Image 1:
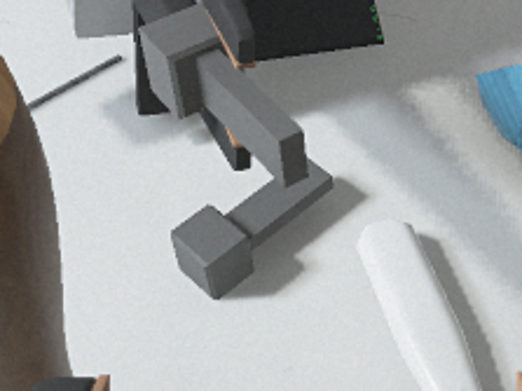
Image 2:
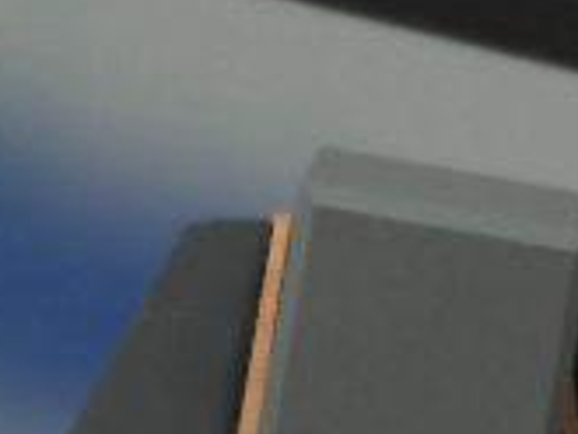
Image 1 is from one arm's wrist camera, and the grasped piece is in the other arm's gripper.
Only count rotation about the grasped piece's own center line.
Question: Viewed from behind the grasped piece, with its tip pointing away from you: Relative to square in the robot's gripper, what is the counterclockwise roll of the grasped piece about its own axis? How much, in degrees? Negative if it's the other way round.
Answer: -10
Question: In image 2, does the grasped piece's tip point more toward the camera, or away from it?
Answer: Away
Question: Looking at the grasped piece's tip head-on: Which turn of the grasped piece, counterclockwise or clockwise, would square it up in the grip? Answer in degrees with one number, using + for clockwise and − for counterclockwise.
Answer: 10
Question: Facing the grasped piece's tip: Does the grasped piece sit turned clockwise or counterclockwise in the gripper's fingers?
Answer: Counterclockwise
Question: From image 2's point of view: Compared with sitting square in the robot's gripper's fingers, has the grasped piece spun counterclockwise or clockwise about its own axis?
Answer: Clockwise
